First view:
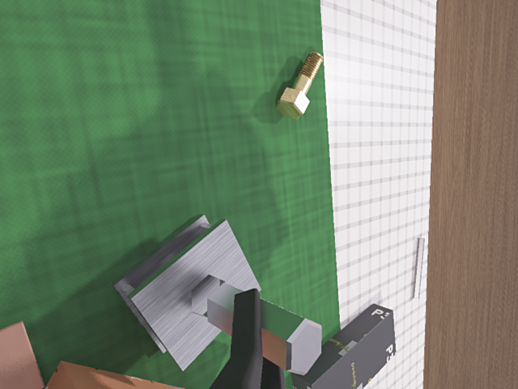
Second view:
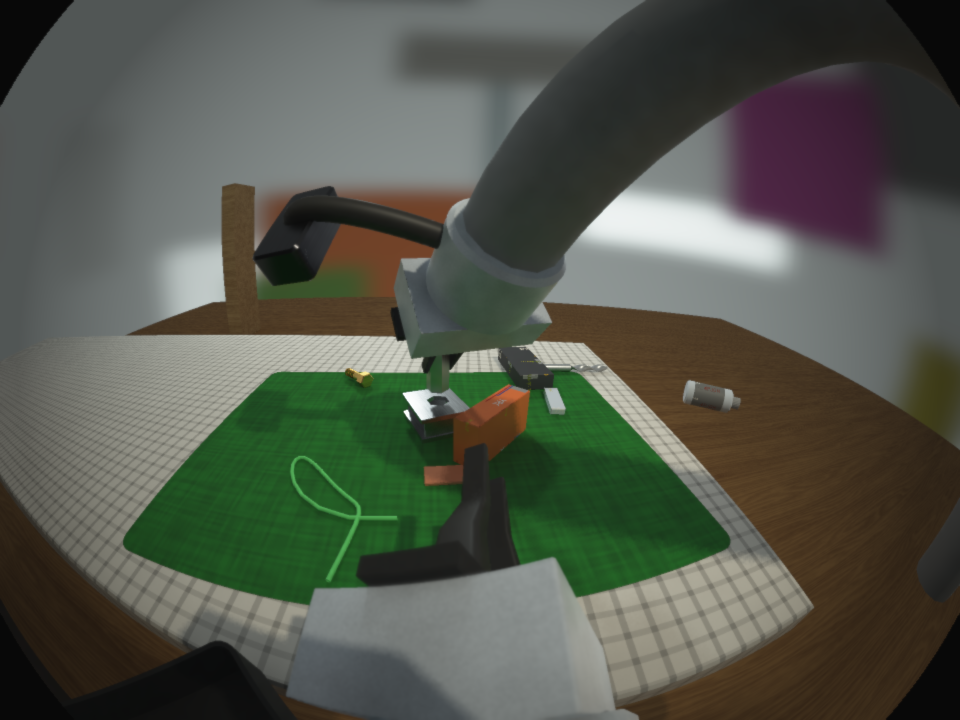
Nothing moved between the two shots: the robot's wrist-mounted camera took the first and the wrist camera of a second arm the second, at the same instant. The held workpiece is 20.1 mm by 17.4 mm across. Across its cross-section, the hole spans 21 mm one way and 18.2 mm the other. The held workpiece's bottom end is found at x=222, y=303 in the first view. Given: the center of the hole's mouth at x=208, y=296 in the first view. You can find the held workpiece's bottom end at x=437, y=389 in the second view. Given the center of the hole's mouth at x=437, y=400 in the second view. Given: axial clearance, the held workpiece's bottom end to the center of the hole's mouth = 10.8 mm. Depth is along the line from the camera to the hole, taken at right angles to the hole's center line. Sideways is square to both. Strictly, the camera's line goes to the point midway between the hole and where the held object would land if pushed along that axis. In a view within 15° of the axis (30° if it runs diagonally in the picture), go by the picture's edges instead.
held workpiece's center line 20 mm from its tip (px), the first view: x=252, y=319
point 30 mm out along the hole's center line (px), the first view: x=250, y=318
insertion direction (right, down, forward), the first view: [-0.65, -0.09, 0.76]
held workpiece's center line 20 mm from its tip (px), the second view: x=437, y=368
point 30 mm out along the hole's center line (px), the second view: x=437, y=369
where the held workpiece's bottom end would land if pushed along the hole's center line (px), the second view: x=438, y=400
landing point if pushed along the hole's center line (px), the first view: x=208, y=296
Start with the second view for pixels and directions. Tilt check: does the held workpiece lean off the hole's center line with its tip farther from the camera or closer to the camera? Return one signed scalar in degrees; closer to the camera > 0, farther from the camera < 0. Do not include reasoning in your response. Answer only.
-0.1
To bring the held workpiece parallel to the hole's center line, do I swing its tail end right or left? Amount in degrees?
0.4° right
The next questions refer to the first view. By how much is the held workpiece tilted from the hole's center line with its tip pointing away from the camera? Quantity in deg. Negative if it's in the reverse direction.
0.4
